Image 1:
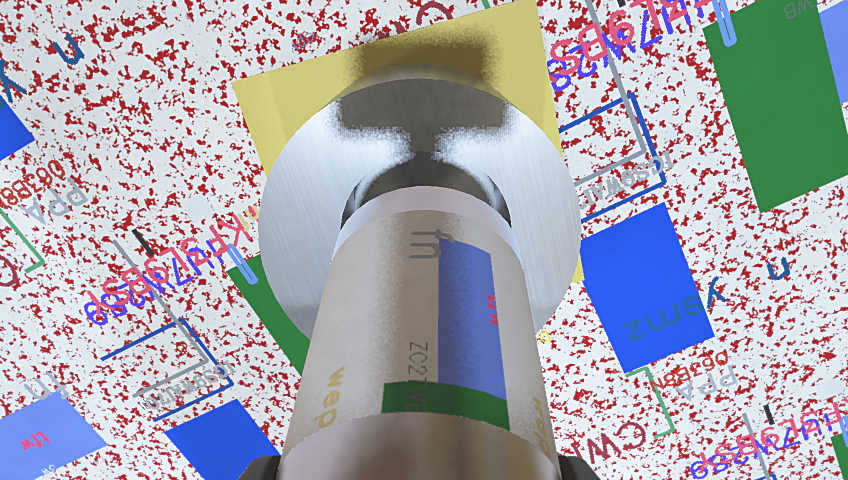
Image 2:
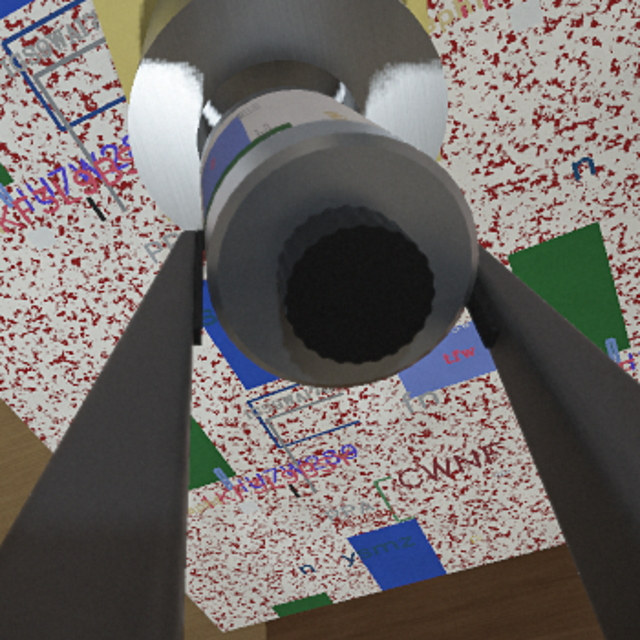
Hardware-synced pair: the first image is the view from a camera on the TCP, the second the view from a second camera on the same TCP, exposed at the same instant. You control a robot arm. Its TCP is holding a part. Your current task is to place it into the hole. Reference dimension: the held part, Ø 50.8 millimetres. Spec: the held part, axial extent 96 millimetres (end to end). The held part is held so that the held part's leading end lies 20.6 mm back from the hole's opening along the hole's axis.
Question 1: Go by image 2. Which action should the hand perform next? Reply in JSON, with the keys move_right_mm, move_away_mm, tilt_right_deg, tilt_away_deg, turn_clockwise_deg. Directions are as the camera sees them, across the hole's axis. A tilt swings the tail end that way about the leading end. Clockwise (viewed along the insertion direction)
{"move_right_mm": 0.1, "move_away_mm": -0.4, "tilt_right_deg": -5, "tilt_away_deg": 15, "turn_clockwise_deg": 0}
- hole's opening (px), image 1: [426, 235]
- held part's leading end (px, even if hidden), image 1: [426, 260]
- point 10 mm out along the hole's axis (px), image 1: [426, 247]
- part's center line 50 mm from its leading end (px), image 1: [421, 415]
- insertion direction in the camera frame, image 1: [0.00, -0.36, 0.93]
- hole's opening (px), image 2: [279, 140]
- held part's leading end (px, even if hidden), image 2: [284, 172]
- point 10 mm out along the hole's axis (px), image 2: [281, 154]
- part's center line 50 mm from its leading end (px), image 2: [313, 219]
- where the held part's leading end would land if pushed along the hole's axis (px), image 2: [279, 141]
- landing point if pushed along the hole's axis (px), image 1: [426, 234]
